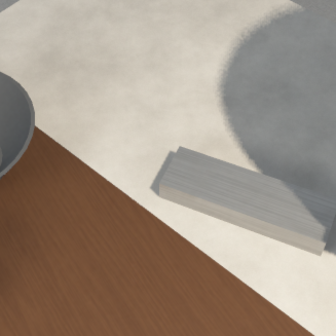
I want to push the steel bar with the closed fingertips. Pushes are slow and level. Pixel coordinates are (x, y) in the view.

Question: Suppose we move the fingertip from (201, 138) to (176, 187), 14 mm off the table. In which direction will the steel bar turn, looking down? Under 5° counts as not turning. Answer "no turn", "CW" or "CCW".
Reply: CCW
